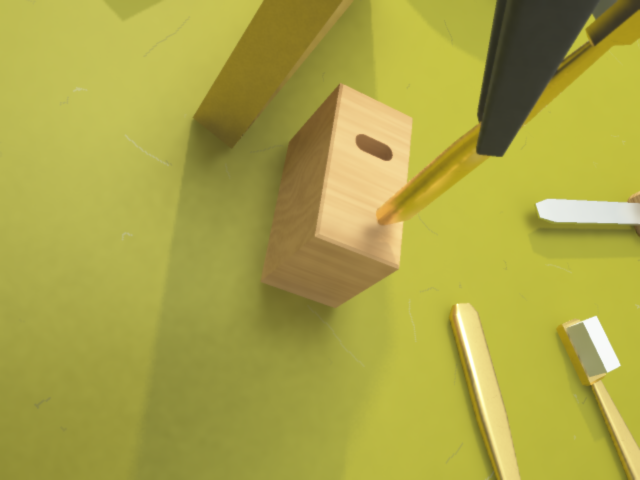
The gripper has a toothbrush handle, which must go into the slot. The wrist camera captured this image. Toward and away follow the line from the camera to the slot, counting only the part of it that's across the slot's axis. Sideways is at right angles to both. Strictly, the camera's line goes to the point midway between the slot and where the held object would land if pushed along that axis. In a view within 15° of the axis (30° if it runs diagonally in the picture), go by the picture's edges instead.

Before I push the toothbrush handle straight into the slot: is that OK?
No. Tilt the toothbrush handle's rear end 2.2° toward the bottom of the picture and 2.6° to the far side, pivoting on its leading end. Turn it 31.0° clockwise, as seen from its rear end. Move the toothbrush handle 19 mm toward the top of the picture and 19 mm to the far side. Then slide it straight in.
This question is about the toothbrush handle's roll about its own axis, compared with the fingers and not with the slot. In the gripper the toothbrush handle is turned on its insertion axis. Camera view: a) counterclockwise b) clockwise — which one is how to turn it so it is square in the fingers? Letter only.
b
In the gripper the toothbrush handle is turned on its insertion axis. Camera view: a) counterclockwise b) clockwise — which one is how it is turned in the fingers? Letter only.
a
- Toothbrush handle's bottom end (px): (387, 219)
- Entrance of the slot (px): (374, 147)
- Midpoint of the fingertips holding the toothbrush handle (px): (488, 136)
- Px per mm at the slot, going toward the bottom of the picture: 3.2
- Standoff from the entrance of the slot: 4 mm
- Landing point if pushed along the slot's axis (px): (380, 224)
